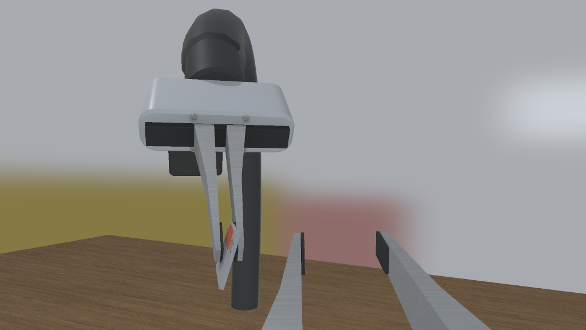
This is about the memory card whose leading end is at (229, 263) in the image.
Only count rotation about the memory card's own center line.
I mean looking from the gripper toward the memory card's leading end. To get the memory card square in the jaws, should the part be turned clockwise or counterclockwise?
Clockwise
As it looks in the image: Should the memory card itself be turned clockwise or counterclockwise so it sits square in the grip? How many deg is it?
Counterclockwise, 17°
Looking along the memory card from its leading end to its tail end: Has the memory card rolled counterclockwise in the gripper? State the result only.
No
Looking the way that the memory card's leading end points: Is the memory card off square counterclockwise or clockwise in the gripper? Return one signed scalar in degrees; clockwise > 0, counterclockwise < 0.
-17
